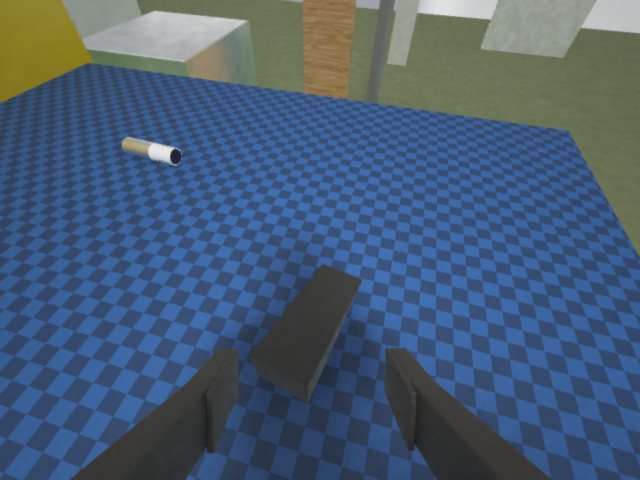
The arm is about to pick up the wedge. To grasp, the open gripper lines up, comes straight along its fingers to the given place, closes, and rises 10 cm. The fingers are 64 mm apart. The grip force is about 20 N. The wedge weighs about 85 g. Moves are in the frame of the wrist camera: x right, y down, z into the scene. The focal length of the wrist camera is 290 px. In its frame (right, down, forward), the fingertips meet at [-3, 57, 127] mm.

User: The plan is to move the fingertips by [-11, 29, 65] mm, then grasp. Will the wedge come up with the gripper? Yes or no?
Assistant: Yes

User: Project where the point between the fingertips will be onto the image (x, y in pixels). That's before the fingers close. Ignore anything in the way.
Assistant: [297, 371]

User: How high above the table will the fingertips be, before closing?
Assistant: 17 mm

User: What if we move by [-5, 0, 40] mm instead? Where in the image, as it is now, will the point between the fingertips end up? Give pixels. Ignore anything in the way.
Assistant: [305, 339]

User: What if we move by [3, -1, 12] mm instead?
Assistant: [319, 356]
